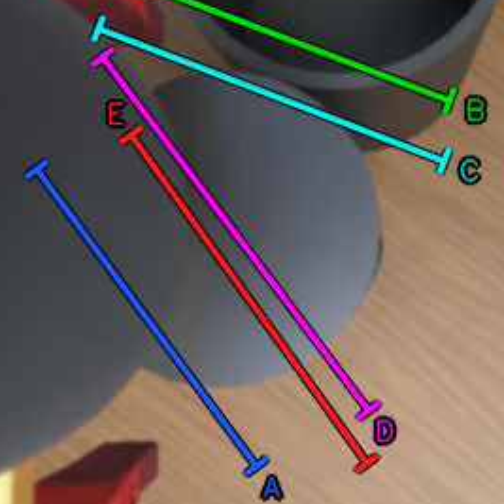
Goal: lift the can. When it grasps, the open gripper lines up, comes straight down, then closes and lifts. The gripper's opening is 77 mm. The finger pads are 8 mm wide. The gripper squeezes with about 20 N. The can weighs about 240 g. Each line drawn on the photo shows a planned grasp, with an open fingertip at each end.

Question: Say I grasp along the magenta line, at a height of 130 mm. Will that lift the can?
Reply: Yes
